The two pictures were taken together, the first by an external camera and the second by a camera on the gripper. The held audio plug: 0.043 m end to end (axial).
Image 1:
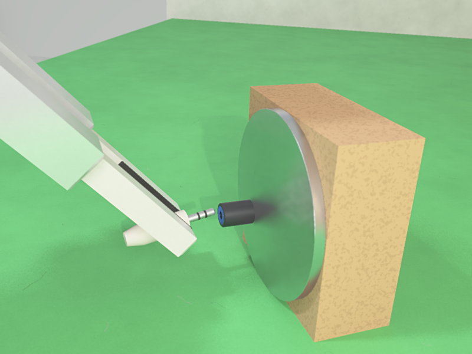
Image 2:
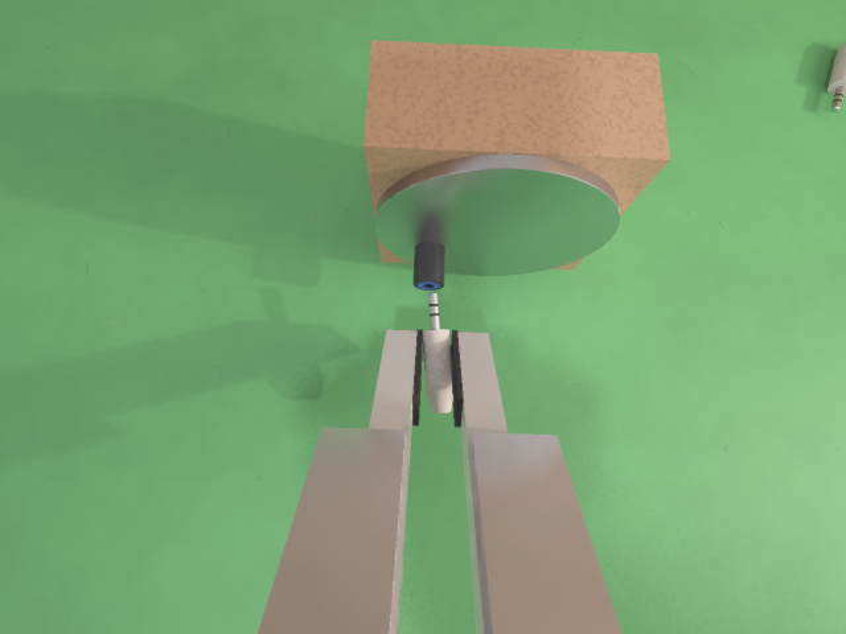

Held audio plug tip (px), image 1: [214, 211]
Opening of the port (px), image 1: [220, 215]
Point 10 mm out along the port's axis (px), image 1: [200, 218]
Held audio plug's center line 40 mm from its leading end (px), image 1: [131, 237]
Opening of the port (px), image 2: [428, 285]
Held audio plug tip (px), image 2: [432, 292]
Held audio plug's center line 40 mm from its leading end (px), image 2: [441, 404]
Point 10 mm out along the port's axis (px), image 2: [427, 311]
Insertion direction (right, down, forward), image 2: [0.03, -0.96, 0.27]
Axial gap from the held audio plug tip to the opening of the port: 0.38 cm
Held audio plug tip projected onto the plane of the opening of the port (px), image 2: [432, 282]
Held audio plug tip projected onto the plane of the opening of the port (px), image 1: [222, 210]
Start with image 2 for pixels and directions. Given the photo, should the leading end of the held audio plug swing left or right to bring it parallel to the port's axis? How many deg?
Right, 6.0°
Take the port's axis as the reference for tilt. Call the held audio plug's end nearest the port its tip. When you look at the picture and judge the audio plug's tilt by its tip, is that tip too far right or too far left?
The tip is too far left.
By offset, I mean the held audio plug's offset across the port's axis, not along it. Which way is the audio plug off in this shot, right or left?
It's off to the right.
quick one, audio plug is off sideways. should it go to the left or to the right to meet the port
to the left
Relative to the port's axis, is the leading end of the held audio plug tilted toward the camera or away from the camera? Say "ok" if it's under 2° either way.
Toward
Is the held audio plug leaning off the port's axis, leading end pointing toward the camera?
Yes
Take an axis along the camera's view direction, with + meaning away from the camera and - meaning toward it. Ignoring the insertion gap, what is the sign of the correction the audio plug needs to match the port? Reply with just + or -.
+
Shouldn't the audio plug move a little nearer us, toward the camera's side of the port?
No
